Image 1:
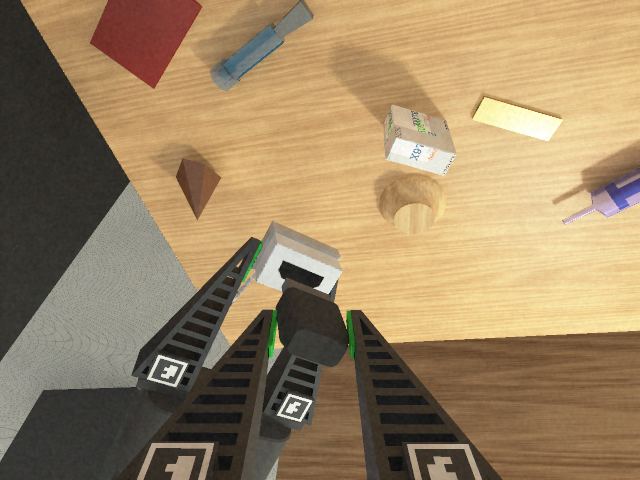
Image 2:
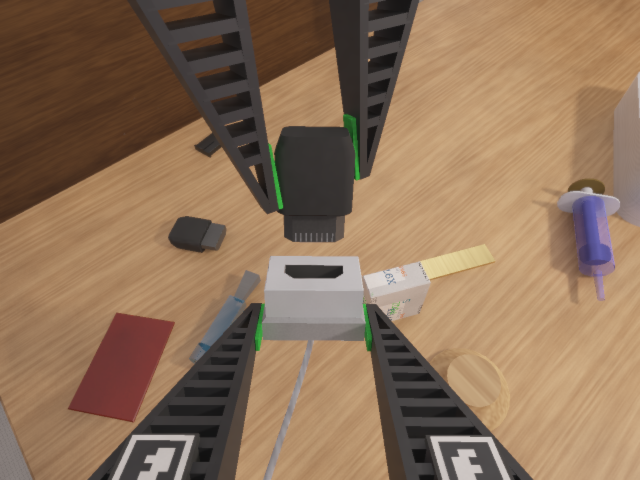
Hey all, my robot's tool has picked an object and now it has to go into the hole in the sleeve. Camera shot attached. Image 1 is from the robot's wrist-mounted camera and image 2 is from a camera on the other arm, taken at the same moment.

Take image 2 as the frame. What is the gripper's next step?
It's lined up and straight, so guide it straight in.
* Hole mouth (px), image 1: (299, 276)
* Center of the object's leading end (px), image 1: (303, 293)
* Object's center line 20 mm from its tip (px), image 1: (310, 318)
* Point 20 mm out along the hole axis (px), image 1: (305, 298)
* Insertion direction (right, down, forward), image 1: [-0.16, -0.39, 0.91]
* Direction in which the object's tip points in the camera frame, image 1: [-0.16, -0.39, 0.91]
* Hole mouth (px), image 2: (314, 271)
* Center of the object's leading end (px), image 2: (314, 236)
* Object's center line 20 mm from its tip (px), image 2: (314, 186)
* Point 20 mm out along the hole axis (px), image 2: (314, 226)
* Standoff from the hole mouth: 0.016 m
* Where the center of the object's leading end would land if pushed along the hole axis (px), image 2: (313, 271)
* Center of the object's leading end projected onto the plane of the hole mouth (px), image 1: (299, 276)
